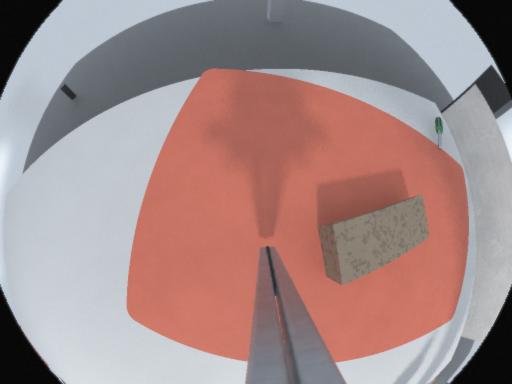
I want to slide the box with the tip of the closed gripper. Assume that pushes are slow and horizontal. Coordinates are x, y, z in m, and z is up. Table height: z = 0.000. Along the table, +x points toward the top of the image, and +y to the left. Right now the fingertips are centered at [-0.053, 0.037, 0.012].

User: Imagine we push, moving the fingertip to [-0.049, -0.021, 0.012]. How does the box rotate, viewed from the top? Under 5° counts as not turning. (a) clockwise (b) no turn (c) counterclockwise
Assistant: b
